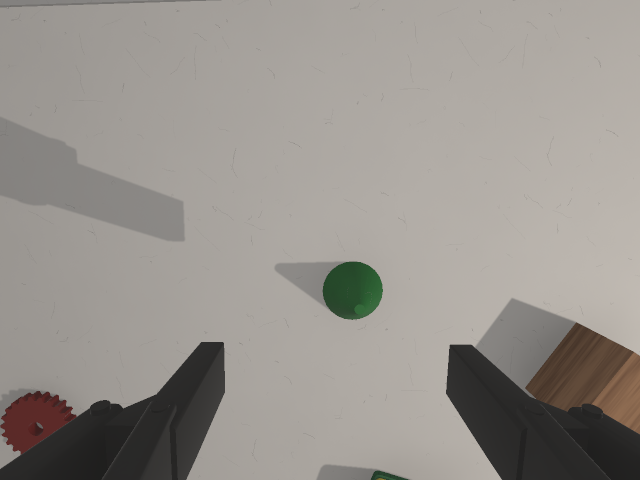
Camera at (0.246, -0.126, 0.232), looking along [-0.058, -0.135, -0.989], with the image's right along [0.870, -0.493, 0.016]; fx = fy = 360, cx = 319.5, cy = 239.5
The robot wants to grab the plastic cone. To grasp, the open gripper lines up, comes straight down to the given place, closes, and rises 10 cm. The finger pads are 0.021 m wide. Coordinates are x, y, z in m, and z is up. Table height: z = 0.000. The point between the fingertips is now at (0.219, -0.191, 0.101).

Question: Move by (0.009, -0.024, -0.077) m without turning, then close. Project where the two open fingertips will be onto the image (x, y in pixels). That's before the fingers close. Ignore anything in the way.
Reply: (289, 329) and (431, 330)

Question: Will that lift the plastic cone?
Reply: No.

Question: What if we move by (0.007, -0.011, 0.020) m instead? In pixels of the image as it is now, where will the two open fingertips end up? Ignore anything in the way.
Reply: (246, 414) and (504, 416)

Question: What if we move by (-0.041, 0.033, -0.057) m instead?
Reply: (153, 300) and (315, 302)
